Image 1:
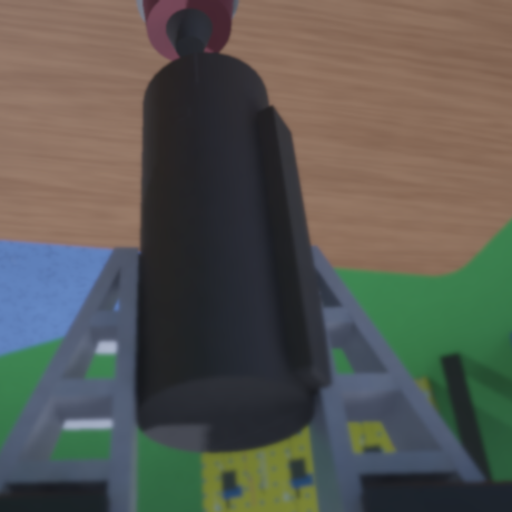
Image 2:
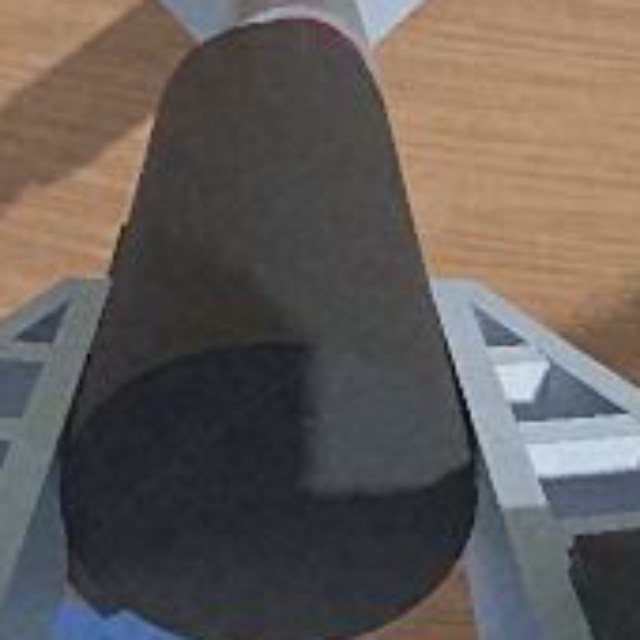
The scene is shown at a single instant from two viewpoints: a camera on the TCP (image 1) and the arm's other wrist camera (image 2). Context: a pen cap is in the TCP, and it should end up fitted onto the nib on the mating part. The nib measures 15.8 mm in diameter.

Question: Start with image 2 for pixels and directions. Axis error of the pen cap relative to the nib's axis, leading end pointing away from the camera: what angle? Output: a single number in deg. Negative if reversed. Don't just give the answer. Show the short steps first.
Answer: If it were straight, the pen cap would be seen about 16° from end-on
It's seen about 21° from end-on
Its back end leans 21 - 16 = 5° further from the camera, so its leading end points nearer to the camera
Answer: -5

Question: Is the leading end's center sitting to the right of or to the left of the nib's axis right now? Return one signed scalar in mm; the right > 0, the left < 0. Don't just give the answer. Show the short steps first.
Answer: Leading end at (271, 129), nib at (295, 121)
Gap along the axis ≈ 10.8 mm
Pushed straight on, it lands at (272, 98)
Its miss has a component of 22.7 px to the left
Scale that way ≈ 10.61 px/mm
Offset = 22.7 / 10.61 = 2.1 mm
Answer: -2.1

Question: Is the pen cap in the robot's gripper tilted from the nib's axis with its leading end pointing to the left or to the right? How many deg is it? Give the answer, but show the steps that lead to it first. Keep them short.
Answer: Leading end at (271, 129)
50 mm back along its center line: (268, 468)
If it were straight, that would be at (264, 402)
The difference has a component of 3.1 px to the right
At about 20.31 px/mm, that's 3.1 / 20.31 = 0.2 mm
Its back end leans asin(0.2 / 50) = 0° that way
Answer: 0 deg

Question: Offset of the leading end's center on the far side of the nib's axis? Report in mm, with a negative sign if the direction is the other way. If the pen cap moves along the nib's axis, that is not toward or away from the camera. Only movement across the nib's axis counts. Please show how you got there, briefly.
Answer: Image 2: leading end at (271, 129), nib at (295, 121)
Image 1: leading end at (205, 106), nib at (190, 48)
Let g be the gap along the axis, d the offset away from image 2's camera, and s the offset to the right in image 2
s ≈ -2.1 mm
In image 2 it looks 0.6 mm out along the axis: 0.27 g + 0.96 d + 0.03 s = 0.6
In image 1 it looks 8.7 mm out along the axis: 0.62 g - 0.78 d - 0.03 s = 8.7
Solving: g = 10.9 mm, d = -2.4 mm
Answer: -2.4
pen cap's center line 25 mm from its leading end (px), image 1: (213, 224)
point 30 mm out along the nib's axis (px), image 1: (196, 191)
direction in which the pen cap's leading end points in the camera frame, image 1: [-0.04, -0.82, 0.57]
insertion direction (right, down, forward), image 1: [-0.04, -0.86, 0.50]
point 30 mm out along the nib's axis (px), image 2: (300, 231)
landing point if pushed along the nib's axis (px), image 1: (202, 60)
